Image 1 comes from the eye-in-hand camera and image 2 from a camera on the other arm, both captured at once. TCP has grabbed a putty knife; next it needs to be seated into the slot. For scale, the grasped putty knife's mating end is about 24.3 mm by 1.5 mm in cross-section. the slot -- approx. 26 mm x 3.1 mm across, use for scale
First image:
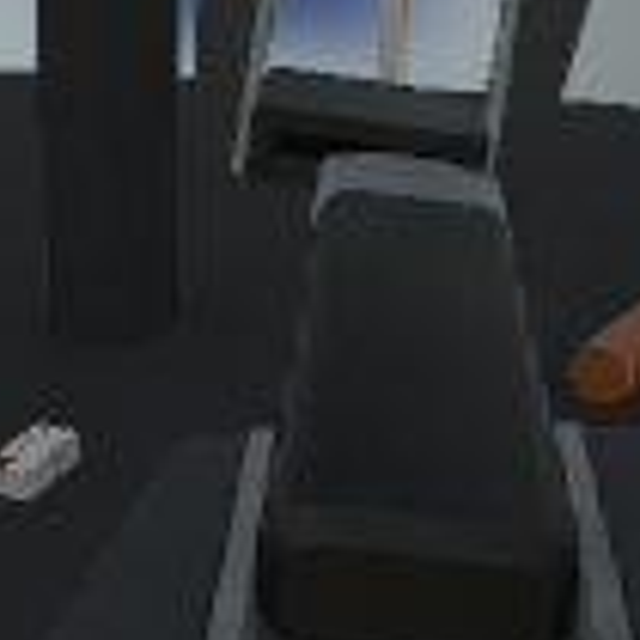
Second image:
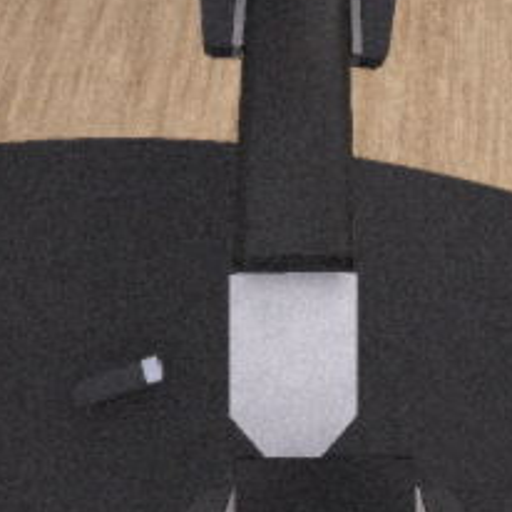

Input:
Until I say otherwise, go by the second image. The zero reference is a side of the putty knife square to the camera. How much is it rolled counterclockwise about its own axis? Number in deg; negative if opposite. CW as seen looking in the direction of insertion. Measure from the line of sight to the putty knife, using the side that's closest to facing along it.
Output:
-2
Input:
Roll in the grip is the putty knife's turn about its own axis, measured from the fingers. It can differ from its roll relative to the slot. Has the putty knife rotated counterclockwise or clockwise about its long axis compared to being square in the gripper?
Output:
Clockwise
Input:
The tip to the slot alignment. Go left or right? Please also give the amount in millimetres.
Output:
Right, 6 mm
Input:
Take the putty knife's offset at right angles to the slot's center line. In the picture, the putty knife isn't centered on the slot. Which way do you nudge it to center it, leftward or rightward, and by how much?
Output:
Rightward, 6 mm
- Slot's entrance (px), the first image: (365, 158)
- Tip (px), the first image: (409, 158)
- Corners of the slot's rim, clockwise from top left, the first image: (277, 134), (457, 162), (453, 182), (274, 155)
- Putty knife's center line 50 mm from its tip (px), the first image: (412, 282)
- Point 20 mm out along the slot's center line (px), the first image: (362, 199)
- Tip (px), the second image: (293, 456)
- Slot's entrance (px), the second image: (325, 457)
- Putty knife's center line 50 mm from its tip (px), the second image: (294, 206)
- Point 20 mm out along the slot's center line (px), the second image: (325, 353)
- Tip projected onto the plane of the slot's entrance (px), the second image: (293, 457)
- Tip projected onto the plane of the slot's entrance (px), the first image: (409, 158)
